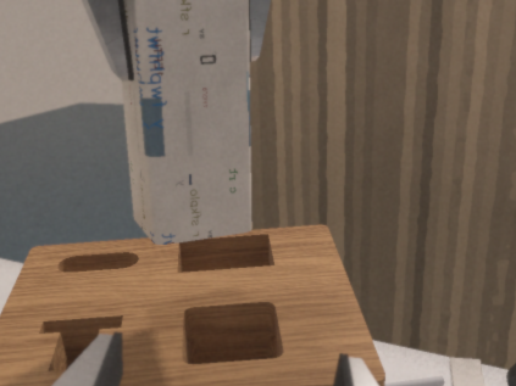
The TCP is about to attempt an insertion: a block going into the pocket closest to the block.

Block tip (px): (190, 223)
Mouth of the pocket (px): (230, 331)
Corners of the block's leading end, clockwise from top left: (132, 216), (220, 204), (254, 231), (155, 246)
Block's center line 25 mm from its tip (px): (186, 151)
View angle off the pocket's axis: 54 deg
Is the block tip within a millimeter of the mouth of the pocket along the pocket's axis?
No
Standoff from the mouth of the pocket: 0.0374 m
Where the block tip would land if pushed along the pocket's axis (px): (200, 312)
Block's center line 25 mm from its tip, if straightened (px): (183, 154)
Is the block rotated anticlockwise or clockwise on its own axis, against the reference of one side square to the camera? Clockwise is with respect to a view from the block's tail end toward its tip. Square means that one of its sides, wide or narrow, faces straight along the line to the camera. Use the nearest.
Anticlockwise
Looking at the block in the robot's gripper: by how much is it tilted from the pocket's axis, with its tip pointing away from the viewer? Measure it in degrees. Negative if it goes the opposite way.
-8
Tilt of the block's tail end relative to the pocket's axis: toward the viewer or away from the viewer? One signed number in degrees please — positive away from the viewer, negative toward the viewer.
+8
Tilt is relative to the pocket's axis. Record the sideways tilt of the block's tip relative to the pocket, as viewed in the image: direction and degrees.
Left, 3°
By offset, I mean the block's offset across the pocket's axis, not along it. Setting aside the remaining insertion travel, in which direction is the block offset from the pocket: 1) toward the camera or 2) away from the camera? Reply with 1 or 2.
2
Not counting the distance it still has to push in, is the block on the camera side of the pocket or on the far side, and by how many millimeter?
On the far side, 13.6 mm.
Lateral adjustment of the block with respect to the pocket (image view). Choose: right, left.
Right
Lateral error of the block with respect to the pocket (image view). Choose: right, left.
Left
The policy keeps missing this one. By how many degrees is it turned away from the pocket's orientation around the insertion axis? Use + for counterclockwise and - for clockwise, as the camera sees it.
18°
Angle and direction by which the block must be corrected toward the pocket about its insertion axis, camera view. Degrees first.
18° clockwise
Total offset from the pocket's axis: 0.0173 m
